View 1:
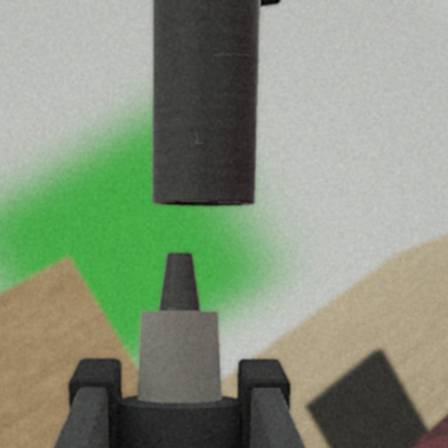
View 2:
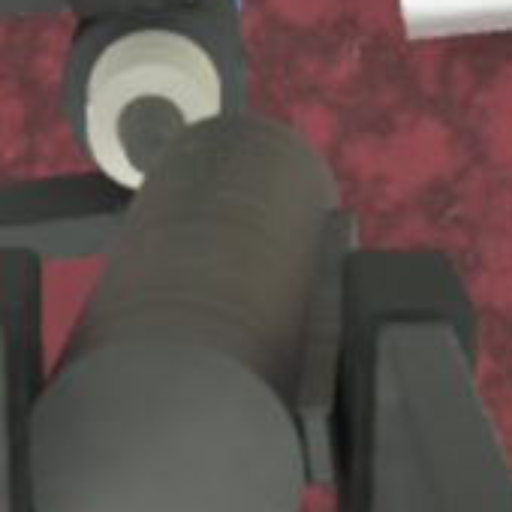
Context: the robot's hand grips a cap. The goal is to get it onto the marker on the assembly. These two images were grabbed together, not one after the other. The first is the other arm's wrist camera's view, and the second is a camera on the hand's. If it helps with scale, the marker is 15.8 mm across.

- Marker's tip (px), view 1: [179, 253]
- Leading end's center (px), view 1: [203, 204]
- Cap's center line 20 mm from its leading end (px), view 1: [205, 97]
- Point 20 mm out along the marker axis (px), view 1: [179, 144]
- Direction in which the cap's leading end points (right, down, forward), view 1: [-0.01, 0.99, 0.16]
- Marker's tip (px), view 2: [149, 153]
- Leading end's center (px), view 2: [239, 208]
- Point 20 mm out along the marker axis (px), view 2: [144, 209]
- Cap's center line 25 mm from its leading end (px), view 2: [212, 300]
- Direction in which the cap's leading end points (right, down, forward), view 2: [0.09, -0.34, 0.94]
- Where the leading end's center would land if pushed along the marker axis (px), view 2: [237, 179]
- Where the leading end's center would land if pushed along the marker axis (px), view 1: [203, 258]

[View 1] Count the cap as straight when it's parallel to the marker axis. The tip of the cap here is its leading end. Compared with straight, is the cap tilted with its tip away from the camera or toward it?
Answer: It's tilted with its tip away from the camera.

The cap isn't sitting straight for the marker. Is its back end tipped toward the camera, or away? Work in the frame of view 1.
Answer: Toward

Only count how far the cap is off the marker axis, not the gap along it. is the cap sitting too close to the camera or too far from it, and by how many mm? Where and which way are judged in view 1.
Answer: too far from the camera, 8.6 mm

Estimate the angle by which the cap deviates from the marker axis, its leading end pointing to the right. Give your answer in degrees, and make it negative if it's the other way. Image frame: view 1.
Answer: -1

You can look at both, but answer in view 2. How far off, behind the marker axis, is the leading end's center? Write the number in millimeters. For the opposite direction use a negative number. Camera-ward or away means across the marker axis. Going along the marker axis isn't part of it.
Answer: 2.8
